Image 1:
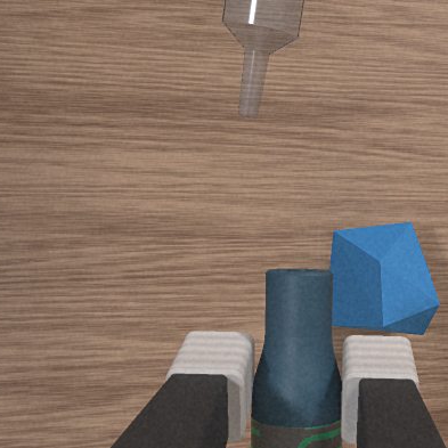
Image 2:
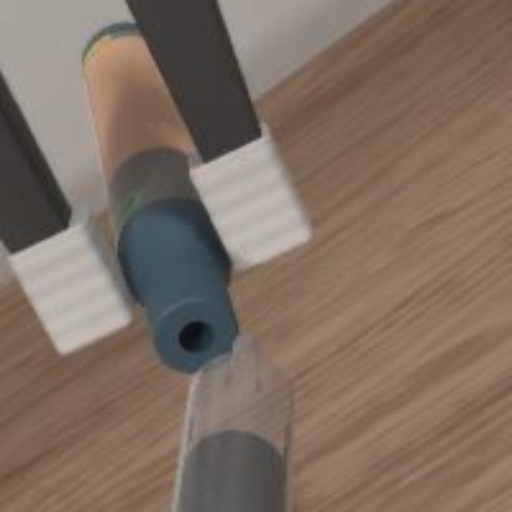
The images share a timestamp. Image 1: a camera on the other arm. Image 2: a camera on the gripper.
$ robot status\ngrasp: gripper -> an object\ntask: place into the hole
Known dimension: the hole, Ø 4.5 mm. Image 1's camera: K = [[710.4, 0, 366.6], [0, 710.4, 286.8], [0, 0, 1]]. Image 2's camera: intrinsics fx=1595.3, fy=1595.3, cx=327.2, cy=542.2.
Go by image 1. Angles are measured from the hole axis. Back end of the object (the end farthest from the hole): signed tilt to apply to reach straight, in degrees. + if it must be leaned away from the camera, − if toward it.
9°
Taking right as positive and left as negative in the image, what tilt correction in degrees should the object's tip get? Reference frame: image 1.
8°
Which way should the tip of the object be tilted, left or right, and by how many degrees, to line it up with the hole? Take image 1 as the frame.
Right, 8 degrees
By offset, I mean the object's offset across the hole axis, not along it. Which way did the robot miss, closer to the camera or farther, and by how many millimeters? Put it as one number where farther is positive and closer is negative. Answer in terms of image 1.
-9 mm
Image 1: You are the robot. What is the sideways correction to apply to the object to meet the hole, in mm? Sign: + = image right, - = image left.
+8 mm
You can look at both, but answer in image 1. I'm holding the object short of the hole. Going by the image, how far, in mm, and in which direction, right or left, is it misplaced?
8 mm, left
